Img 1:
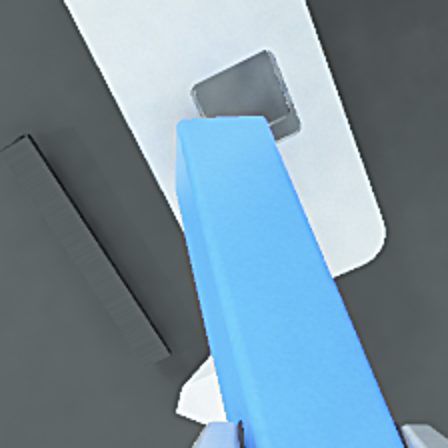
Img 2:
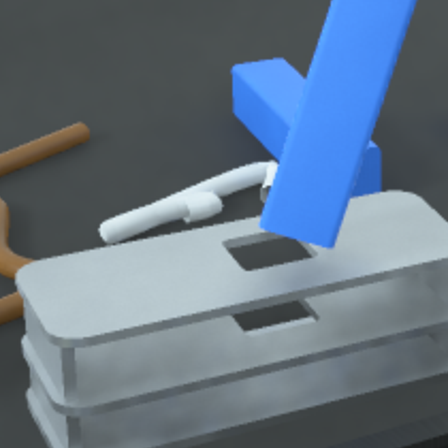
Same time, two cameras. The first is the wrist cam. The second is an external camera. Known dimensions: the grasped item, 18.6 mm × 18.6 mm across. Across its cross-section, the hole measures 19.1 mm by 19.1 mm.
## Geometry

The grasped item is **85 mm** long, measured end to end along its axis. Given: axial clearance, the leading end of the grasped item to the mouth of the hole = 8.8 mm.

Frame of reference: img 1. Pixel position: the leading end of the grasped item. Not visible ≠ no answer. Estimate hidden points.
(219, 157)

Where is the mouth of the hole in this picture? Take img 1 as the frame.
(247, 110)

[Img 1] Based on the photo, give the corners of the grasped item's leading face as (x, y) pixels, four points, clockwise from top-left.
(176, 119), (267, 115), (258, 192), (175, 197)

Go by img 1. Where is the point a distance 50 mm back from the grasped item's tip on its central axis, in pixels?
(273, 331)

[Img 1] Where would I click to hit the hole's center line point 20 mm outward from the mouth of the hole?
(256, 131)

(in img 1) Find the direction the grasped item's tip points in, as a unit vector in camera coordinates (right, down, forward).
[-0.17, -0.73, 0.66]

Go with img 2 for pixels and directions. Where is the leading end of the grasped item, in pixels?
(298, 227)

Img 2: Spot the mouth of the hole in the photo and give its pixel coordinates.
(269, 248)

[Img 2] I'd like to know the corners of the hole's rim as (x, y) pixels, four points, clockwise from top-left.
(219, 241), (292, 226), (320, 256), (244, 272)

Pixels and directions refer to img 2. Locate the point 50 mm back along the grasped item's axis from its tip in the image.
(361, 37)

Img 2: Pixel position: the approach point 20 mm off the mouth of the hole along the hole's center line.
(266, 174)

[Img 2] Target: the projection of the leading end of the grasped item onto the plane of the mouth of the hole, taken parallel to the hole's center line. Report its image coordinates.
(299, 259)

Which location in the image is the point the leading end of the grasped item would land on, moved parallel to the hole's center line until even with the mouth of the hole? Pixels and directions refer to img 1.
(217, 147)

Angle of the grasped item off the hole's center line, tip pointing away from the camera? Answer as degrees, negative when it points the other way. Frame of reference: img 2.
-6

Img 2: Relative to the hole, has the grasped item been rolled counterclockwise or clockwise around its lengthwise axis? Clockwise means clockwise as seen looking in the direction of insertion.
clockwise

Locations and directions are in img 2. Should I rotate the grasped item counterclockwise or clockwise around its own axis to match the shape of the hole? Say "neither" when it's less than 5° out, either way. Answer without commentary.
counterclockwise

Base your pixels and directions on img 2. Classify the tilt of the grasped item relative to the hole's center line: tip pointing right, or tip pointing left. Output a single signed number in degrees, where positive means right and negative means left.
-19

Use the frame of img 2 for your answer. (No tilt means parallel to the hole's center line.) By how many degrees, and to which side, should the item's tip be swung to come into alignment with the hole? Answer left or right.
19 degrees, right

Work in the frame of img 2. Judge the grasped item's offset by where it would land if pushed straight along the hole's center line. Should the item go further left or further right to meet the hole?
left

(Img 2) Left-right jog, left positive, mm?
7 mm

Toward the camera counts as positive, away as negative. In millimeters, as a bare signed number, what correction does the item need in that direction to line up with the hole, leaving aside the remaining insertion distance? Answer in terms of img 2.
-7

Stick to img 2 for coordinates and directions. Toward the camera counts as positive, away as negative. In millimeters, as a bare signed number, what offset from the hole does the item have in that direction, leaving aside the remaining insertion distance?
7

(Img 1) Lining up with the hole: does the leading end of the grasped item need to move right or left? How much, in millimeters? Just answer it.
right, 6 mm
